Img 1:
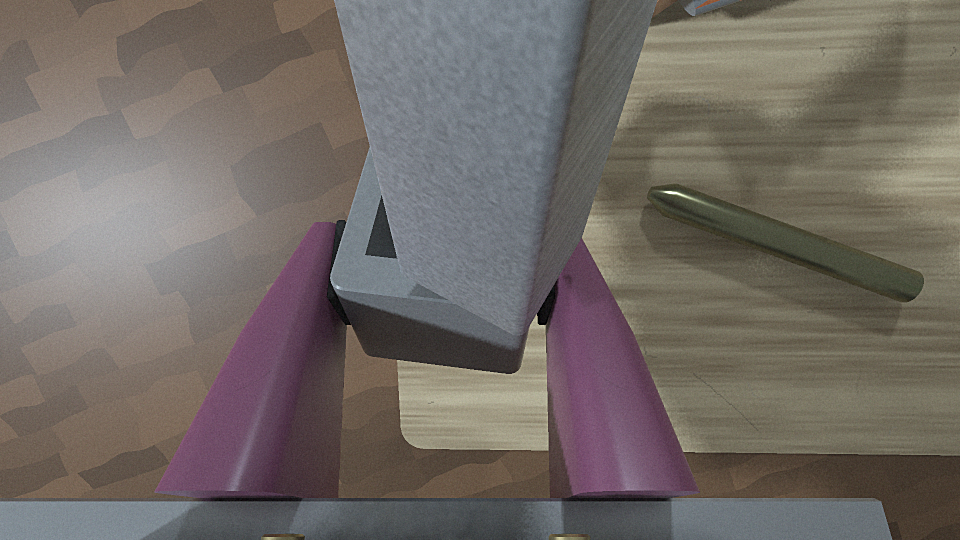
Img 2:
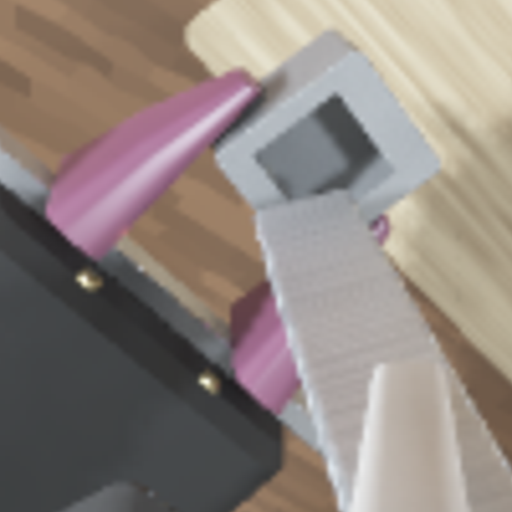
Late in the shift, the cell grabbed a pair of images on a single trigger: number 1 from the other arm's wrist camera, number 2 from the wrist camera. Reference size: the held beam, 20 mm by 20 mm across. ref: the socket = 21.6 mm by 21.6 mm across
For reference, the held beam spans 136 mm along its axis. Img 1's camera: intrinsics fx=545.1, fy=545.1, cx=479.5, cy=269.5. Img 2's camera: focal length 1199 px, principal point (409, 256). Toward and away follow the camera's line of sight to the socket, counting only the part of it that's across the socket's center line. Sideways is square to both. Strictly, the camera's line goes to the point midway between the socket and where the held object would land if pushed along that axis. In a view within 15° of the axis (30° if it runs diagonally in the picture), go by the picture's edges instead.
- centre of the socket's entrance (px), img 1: (443, 207)
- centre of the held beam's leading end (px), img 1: (493, 250)
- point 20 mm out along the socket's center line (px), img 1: (436, 119)
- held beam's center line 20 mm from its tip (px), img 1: (498, 157)
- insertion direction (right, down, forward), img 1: [-0.01, 0.50, 0.87]
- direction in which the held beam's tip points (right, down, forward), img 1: [-0.01, 0.49, 0.87]
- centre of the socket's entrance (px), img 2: (325, 164)
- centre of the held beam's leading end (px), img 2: (311, 244)
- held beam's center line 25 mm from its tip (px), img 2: (331, 290)
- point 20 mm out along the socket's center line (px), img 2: (342, 192)
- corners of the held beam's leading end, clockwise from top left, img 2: (252, 212), (348, 186), (369, 275), (275, 301)
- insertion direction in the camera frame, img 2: [-0.23, -0.34, 0.91]
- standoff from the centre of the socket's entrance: 7.5 mm
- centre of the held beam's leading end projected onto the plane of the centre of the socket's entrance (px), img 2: (306, 232)
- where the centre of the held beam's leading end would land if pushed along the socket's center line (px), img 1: (491, 275)
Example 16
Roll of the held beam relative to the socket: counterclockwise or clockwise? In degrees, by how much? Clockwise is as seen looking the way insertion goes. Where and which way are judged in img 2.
23° clockwise
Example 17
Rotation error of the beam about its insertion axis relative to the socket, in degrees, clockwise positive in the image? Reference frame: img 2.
+23
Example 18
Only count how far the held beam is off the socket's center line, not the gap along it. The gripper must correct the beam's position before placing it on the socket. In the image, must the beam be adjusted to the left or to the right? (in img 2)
To the right
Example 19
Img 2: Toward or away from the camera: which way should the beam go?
Toward the camera
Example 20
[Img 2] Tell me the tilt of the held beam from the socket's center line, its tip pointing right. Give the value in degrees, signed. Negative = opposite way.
1
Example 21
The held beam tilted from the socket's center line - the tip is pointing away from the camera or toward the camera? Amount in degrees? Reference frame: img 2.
0°
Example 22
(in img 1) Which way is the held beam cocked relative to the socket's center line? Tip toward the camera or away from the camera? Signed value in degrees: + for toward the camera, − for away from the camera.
-1
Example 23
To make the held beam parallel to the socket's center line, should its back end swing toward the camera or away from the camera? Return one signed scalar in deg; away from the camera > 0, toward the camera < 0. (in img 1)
1
